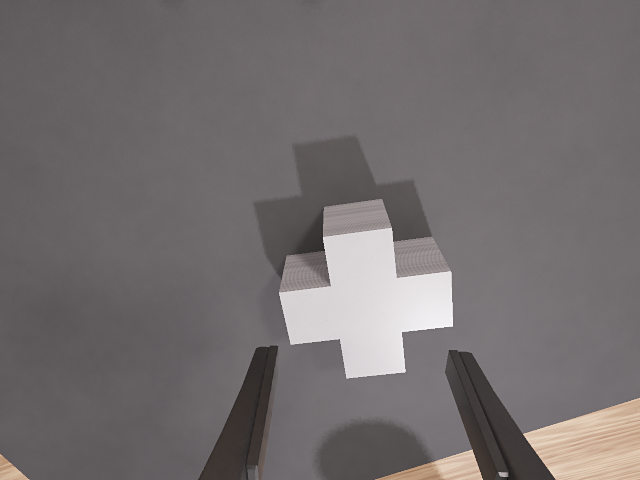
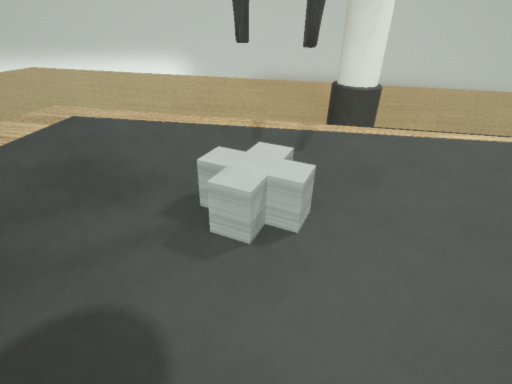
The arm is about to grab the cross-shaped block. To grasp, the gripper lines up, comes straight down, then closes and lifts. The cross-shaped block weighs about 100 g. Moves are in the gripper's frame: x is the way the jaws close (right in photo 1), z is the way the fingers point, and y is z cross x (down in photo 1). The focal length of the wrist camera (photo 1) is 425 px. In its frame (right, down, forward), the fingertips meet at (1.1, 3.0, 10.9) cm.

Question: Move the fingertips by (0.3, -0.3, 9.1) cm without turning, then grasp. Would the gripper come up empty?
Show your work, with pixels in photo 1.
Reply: Open fingertips: (307, 217) and (403, 219)
Their height above the table: 1.1 cm
Way in: clear.
The fingers overlap it by 2.4 cm from their tips.
Width at the pads: 2.8 cm
Once gripped, the pads press on it about 5° from head-on.
Weight: about 100 g
Center of mass: (364, 288), 3.4 cm horizontally from the middle of where it's gripped
The pads can hold that.
Answer: No.

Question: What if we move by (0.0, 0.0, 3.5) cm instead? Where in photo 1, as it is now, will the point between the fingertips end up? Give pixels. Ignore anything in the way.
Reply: (355, 289)

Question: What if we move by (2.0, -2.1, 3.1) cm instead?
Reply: (424, 237)

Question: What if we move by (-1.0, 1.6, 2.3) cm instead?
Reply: (324, 350)

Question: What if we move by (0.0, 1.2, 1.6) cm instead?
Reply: (356, 355)

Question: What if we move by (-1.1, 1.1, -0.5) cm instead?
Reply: (320, 402)

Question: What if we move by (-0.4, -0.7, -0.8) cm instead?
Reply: (348, 357)

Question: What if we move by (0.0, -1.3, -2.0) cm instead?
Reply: (373, 372)

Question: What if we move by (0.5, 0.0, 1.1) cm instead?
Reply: (375, 332)
